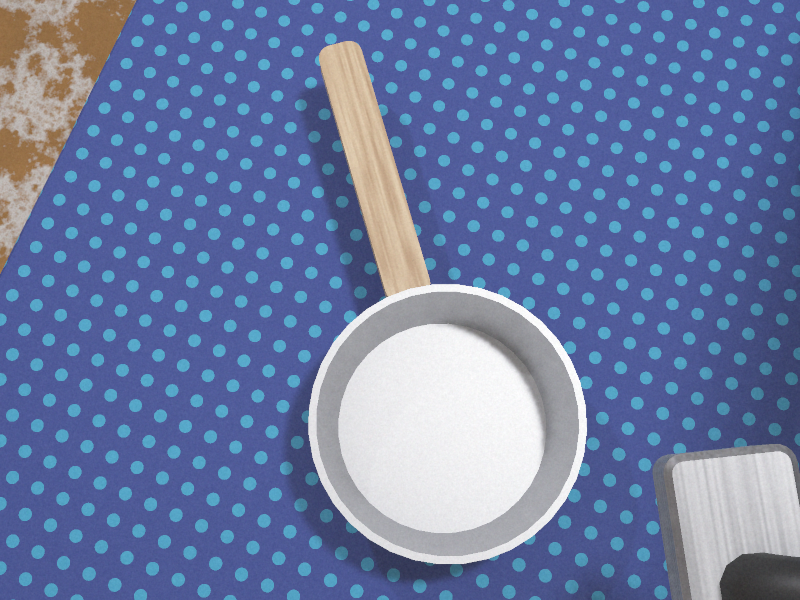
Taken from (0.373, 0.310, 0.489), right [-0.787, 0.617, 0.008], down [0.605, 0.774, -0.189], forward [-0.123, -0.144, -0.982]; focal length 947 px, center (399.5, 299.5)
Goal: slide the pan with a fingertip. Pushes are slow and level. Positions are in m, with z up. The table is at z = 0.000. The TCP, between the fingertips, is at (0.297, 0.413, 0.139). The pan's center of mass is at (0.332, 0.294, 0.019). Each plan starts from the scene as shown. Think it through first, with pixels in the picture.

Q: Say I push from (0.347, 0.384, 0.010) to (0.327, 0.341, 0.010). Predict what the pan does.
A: Center of mass: (438, 403)
Path: (526, 569) to (503, 474)
Looking along the push, its line passes 0.024 m right of the center of mass.
Pushing on the right turns it counterclockwise.
Answer: It slides, and turns counterclockwise by about 15° (seen from above).

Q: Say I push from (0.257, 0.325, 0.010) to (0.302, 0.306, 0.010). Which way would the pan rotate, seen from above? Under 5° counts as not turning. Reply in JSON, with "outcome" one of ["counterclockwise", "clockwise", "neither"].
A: Center of mass: (438, 403)
Path: (590, 361) to (497, 387)
The line of the push goes through the center of mass.
That leaves almost no lever to turn it.
Answer: {"outcome": "neither"}

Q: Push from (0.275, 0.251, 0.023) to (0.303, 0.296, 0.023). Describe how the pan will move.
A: Center of mass: (438, 403)
Path: (473, 264) to (486, 370)
Looking along the push, its line passes 0.025 m left of the center of mass.
Pushing on the left turns it clockwise.
Answer: It slides, and turns clockwise by about 25° (seen from above).
